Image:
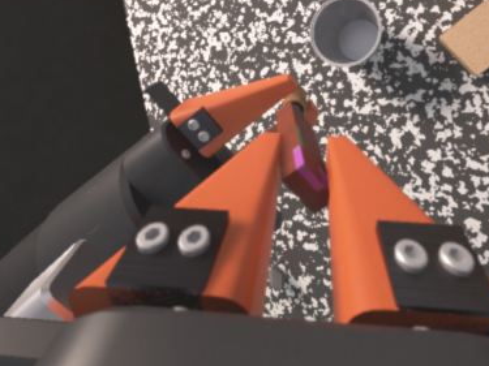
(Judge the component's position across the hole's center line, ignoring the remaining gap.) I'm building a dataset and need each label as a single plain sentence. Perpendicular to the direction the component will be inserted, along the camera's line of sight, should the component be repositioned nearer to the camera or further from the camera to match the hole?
It should be repositioned further from the camera.

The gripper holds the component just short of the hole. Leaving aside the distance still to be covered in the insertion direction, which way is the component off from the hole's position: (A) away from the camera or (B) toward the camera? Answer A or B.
B

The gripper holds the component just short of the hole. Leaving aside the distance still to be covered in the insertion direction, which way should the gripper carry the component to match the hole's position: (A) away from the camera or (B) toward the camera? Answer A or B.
A

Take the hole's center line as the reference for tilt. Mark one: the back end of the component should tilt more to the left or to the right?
left

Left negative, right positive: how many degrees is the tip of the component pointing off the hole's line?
-8°
